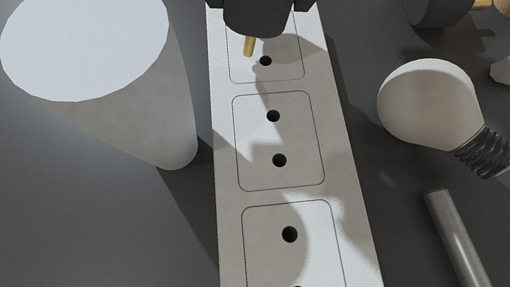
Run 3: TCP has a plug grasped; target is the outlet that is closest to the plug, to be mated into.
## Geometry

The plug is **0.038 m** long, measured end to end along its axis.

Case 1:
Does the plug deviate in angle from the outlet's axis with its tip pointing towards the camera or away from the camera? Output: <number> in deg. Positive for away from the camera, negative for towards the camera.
-6.9
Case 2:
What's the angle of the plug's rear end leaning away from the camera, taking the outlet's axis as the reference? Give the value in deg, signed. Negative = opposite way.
6.9
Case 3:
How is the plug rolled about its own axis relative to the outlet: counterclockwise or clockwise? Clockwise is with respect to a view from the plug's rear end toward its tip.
Clockwise
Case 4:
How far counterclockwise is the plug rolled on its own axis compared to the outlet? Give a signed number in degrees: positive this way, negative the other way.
-7.7
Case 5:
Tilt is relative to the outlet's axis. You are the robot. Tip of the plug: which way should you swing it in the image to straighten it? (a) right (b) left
a
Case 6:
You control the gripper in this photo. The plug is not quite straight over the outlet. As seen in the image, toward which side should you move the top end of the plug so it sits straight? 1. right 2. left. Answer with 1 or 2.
2
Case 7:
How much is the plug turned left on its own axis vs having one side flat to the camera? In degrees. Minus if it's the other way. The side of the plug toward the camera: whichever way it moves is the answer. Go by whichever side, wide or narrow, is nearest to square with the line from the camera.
-5.9
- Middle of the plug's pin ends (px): (248, 38)
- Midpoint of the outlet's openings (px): (263, 43)
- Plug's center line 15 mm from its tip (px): (254, 8)
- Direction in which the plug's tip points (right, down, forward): [-0.18, 0.46, 0.87]
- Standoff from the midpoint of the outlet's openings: 3.5 mm
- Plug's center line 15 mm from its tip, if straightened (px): (248, 11)
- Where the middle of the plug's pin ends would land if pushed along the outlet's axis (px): (248, 43)
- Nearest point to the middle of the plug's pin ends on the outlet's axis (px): (263, 38)
